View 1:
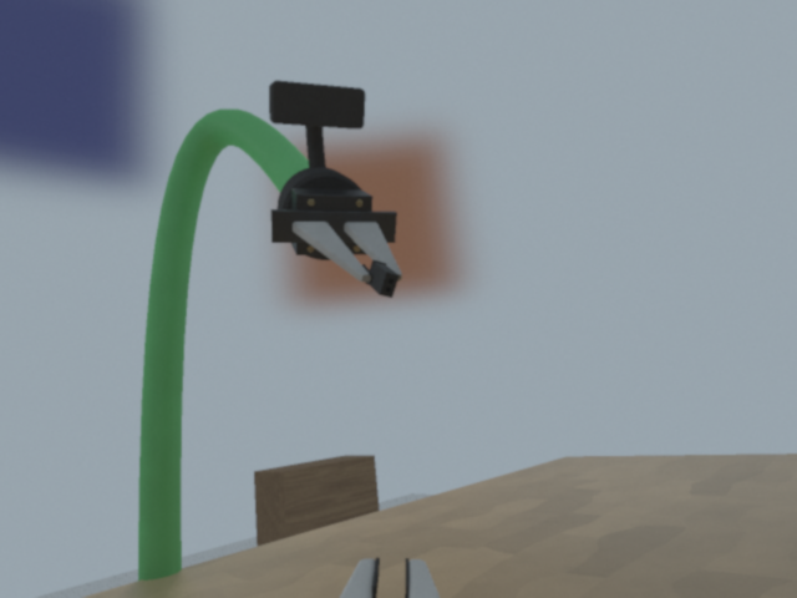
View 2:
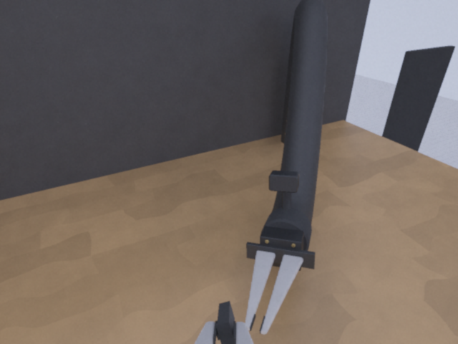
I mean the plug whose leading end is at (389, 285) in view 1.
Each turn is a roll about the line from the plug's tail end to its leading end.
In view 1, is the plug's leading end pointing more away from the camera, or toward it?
Toward
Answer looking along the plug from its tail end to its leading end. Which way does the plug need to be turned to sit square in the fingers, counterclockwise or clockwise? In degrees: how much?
16° clockwise
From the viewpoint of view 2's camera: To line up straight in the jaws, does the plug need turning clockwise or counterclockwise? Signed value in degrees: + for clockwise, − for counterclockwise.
16
